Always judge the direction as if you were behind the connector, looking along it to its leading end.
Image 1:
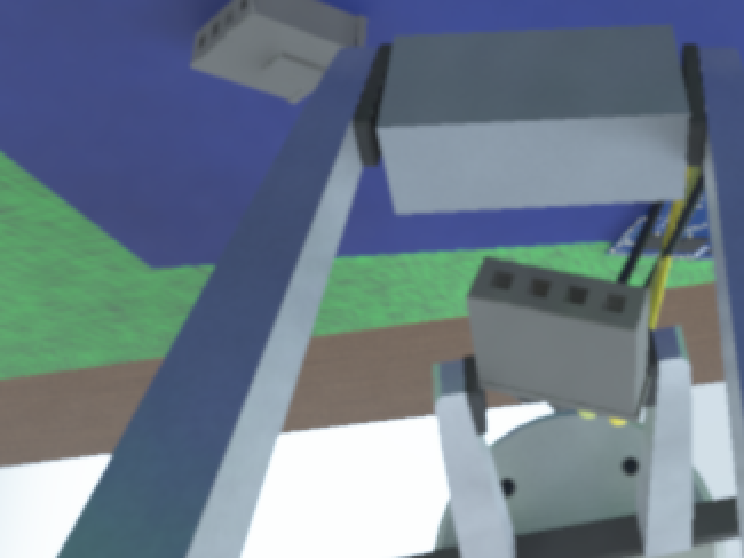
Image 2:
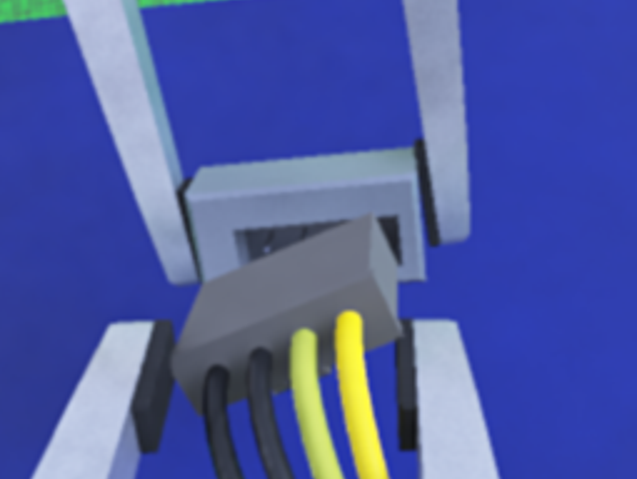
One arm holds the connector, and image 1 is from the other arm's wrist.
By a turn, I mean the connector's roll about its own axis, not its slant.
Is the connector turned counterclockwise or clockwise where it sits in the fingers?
counterclockwise
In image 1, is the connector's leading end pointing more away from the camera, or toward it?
toward
